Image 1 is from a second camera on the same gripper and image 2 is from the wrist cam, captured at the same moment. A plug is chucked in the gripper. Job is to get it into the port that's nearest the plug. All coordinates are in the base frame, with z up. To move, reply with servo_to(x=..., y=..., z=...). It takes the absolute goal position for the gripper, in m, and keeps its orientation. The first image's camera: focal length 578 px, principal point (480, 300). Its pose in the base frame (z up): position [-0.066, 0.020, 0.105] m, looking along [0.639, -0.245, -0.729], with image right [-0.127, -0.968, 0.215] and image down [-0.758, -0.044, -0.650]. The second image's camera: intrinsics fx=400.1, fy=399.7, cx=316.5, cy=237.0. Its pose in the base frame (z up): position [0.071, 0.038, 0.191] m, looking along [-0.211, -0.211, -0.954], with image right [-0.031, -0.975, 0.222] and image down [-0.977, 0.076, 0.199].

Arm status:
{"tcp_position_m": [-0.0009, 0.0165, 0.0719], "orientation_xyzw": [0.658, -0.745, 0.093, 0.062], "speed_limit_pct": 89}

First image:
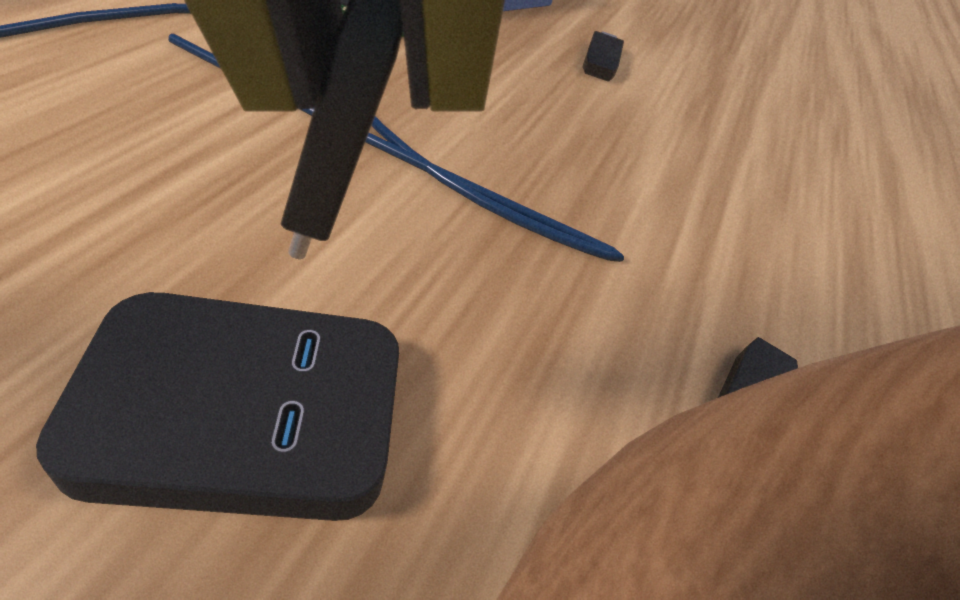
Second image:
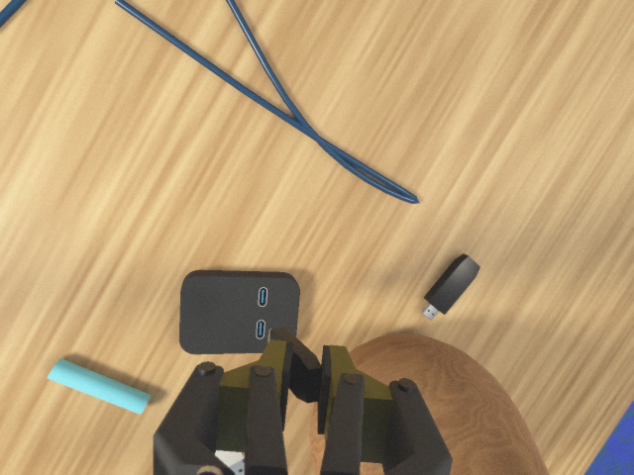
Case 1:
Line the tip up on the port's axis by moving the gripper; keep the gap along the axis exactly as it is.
servo_to(x=0.0041, y=0.0162, z=0.0719)

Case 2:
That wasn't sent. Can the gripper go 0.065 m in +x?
servo_to(x=0.0641, y=0.0165, z=0.0719)

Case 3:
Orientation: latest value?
[0.658, -0.745, 0.093, 0.062]
